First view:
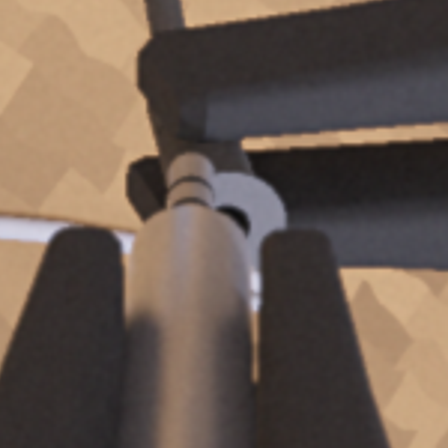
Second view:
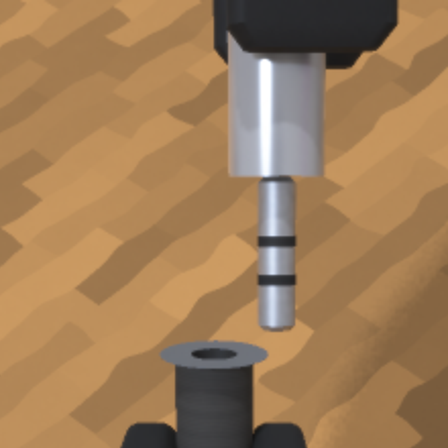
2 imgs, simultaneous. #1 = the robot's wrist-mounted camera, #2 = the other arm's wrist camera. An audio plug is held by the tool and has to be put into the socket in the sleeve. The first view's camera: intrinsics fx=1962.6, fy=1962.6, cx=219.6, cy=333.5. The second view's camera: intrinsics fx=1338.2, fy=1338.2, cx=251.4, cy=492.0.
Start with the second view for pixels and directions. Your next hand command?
Swing the audio plug's tail end 8° to the near side, pivoting on its leading end. Shift the audio plug 5.8 mm left and 3.5 mm to the near side. Then guide it straight in.
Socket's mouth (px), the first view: (224, 227)
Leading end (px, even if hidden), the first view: (191, 170)
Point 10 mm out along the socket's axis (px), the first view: (244, 291)
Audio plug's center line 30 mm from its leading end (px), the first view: (188, 381)
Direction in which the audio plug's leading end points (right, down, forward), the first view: [-0.01, -0.53, 0.85]
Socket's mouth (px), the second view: (214, 354)
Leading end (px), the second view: (276, 330)
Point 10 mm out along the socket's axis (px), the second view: (213, 244)
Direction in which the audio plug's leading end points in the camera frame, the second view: [0.00, 0.98, 0.21]
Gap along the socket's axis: 1.4 mm
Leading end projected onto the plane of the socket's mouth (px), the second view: (276, 345)
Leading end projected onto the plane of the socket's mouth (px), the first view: (188, 162)
